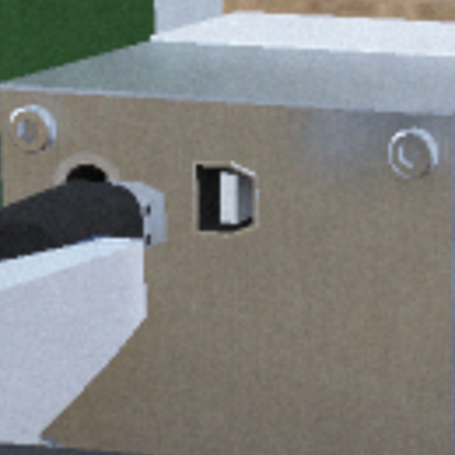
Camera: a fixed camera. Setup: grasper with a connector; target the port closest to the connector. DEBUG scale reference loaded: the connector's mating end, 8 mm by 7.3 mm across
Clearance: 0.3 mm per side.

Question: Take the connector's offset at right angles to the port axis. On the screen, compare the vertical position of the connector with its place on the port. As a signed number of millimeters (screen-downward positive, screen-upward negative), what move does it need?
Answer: +2 mm
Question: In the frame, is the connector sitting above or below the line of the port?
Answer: Above
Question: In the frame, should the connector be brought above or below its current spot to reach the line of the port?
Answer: Below
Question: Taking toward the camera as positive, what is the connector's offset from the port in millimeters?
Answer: 3 mm
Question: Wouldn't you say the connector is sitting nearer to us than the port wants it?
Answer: Yes
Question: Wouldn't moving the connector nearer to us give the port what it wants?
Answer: No
